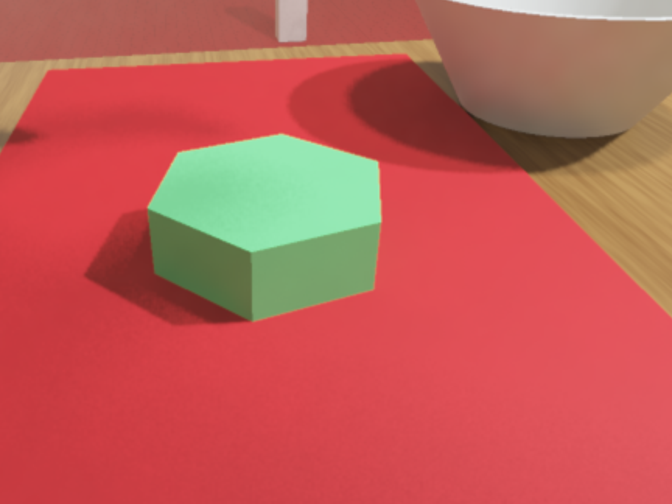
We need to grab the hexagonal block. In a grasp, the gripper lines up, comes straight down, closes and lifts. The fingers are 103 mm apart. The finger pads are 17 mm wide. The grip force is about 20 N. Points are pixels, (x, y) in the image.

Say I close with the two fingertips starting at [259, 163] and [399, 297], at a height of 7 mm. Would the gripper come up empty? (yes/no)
no
